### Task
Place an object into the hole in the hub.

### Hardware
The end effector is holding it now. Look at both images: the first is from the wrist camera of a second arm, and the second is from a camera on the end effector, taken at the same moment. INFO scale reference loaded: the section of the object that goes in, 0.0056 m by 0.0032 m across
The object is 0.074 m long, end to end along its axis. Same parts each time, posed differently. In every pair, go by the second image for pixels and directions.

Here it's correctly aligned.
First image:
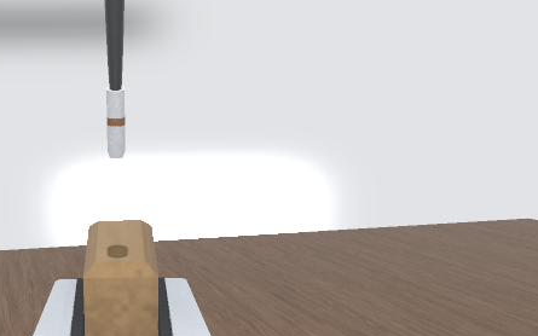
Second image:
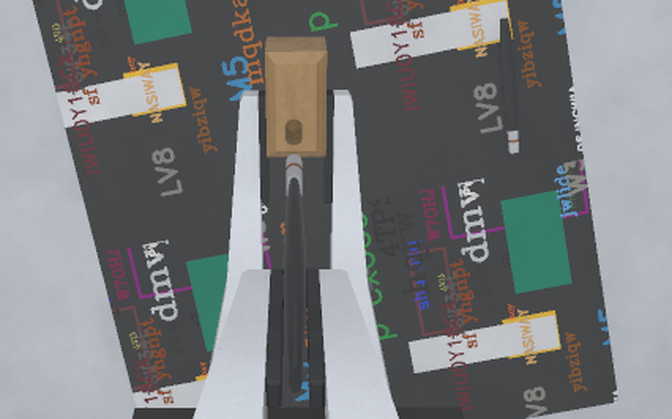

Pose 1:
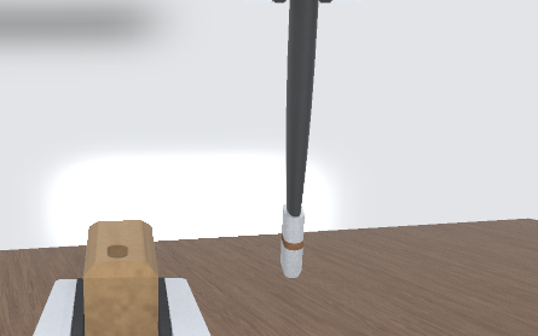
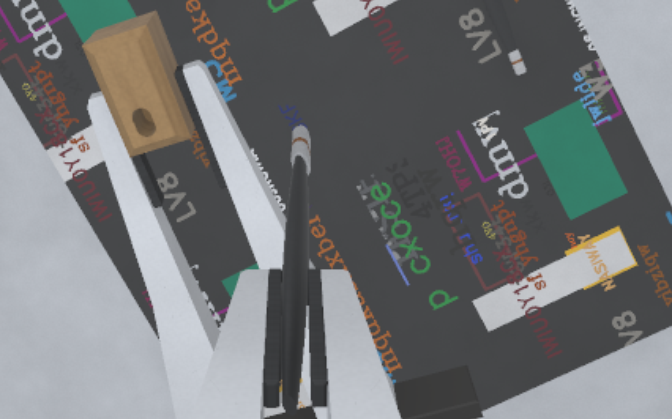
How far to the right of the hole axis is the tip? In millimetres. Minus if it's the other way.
+32.7
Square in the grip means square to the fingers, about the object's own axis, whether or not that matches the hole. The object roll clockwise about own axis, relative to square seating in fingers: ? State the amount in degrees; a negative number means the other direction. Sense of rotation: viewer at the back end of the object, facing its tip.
-14
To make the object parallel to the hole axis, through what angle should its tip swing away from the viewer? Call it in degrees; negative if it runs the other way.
+9

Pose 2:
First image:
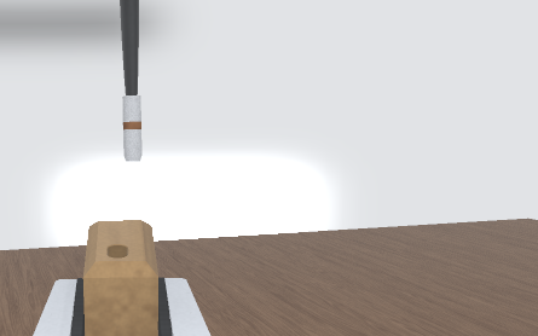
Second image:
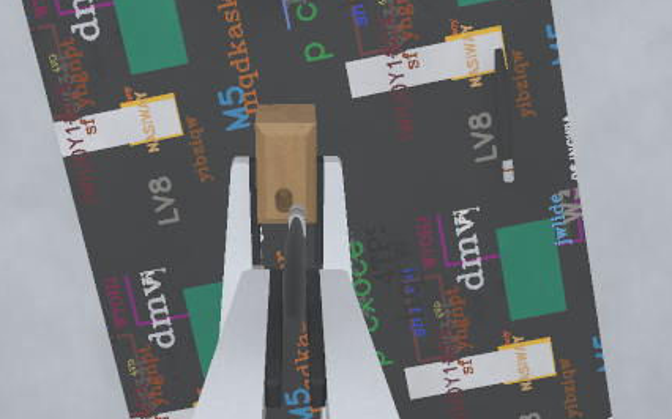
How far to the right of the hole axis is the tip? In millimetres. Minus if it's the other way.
+3.1
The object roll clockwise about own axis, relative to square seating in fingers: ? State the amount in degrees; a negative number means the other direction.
-7
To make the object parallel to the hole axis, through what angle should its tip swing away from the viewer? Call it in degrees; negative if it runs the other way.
-14
